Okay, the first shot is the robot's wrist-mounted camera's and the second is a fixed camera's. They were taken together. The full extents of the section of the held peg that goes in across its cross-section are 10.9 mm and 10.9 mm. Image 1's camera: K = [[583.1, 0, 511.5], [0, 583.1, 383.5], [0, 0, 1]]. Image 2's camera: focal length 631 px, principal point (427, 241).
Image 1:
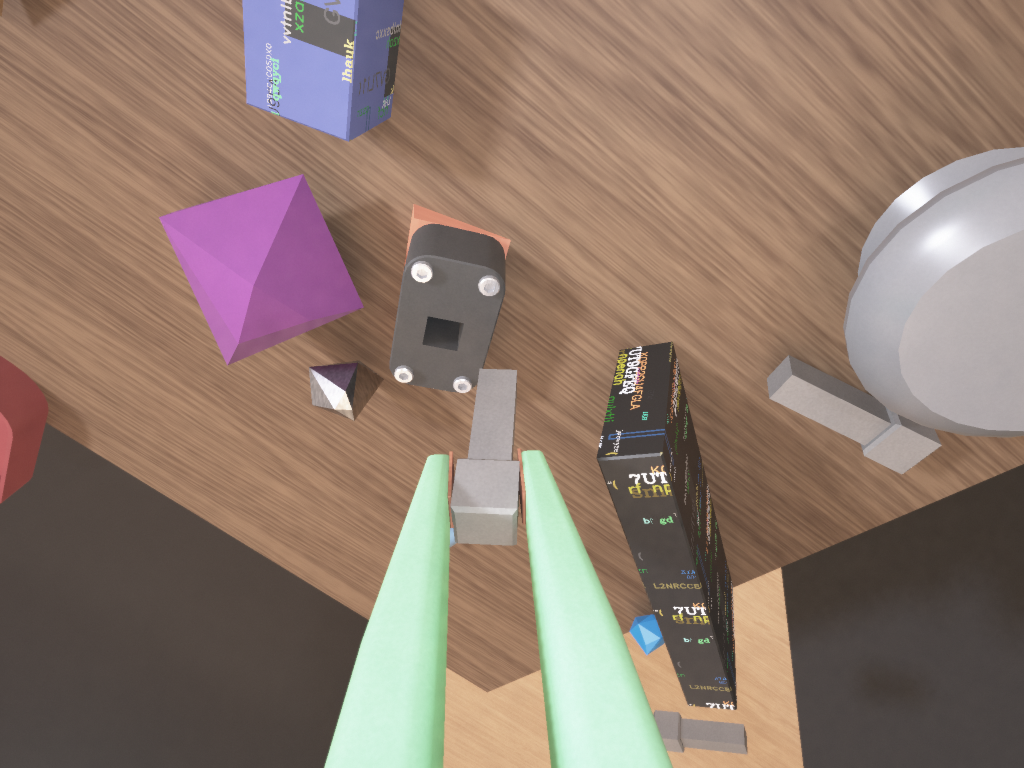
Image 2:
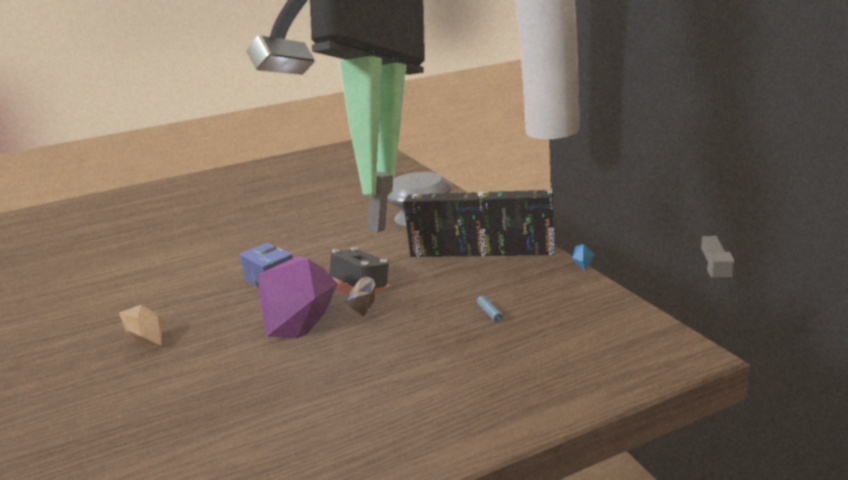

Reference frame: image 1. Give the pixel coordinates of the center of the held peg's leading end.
(498, 382)
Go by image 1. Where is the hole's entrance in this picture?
(442, 334)
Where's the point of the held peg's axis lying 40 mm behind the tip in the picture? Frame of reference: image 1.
(487, 494)
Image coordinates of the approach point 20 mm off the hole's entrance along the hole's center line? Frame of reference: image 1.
(438, 374)
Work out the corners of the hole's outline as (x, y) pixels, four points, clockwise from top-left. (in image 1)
(427, 316), (464, 323), (457, 351), (422, 344)
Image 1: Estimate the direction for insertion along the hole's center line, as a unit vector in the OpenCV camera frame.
[-0.02, -0.67, 0.74]
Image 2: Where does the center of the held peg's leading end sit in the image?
(376, 229)
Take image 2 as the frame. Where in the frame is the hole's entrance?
(360, 257)
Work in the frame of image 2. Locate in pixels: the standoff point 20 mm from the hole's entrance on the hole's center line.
(362, 234)
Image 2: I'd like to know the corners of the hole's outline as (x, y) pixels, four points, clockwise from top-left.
(350, 256), (361, 255), (369, 258), (358, 259)
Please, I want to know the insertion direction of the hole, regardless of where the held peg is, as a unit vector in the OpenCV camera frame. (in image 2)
[-0.10, 0.97, 0.22]
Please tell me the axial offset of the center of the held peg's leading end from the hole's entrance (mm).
22 mm
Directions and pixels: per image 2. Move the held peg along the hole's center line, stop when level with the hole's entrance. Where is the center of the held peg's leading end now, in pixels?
(374, 254)
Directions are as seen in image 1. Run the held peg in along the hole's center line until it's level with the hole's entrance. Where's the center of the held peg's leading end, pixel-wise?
(498, 336)
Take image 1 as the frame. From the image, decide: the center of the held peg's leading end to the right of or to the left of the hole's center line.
Right
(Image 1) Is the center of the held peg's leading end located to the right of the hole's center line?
Yes
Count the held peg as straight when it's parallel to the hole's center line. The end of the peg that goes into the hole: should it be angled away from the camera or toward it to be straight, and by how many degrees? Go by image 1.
Away from the camera, 2°
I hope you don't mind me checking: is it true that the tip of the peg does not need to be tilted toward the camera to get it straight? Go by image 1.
Yes
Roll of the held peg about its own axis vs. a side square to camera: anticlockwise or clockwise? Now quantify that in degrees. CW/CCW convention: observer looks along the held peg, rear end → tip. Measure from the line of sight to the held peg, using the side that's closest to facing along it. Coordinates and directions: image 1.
Anticlockwise, 5°
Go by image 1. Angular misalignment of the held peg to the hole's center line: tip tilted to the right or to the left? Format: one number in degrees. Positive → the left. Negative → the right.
-4
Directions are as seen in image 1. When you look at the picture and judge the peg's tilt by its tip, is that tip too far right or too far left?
The tip is too far right.
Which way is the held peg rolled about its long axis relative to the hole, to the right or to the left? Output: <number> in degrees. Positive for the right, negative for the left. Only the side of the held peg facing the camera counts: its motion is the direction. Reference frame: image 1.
-14
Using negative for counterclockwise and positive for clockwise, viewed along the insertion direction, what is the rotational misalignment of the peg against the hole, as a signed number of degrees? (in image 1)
-14°
